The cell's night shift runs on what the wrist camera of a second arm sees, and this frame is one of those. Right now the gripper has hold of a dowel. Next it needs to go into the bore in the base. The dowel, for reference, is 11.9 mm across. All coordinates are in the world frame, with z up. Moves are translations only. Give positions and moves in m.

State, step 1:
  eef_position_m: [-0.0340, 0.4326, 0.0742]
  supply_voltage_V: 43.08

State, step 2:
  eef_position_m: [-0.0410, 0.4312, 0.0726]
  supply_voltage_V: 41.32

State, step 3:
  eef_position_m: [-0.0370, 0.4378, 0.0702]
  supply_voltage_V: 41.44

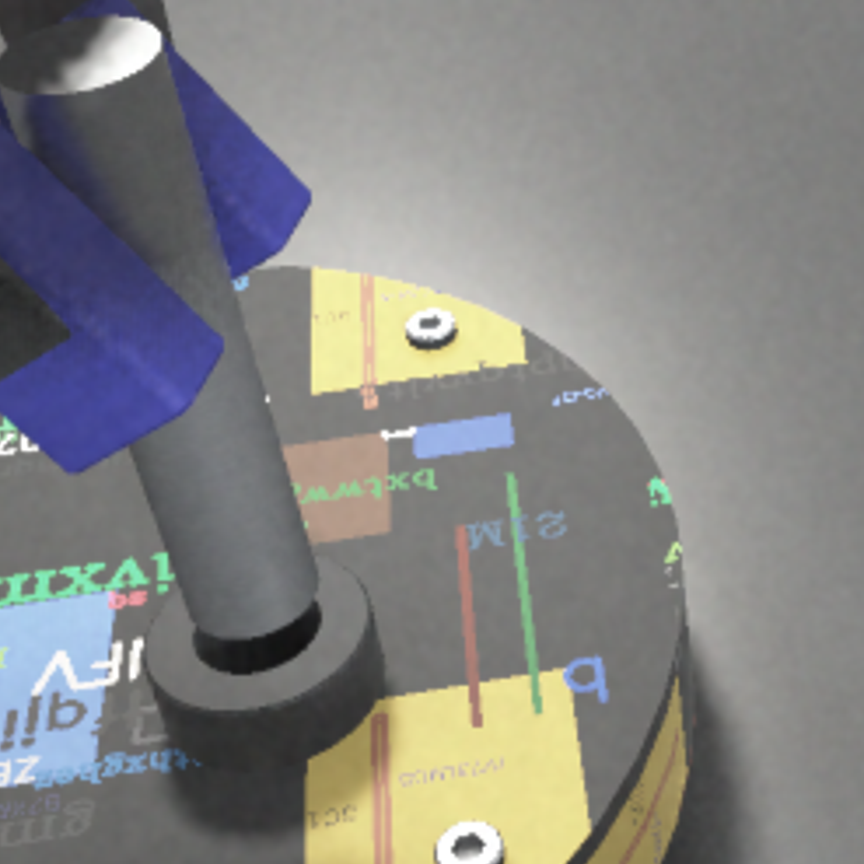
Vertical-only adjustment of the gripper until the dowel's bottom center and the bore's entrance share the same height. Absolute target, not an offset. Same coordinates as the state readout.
[-0.0370, 0.4378, 0.0586]

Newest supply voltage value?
41.44 V

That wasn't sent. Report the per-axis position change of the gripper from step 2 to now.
[0.0040, 0.0066, -0.0024]

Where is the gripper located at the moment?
[-0.0370, 0.4378, 0.0702]
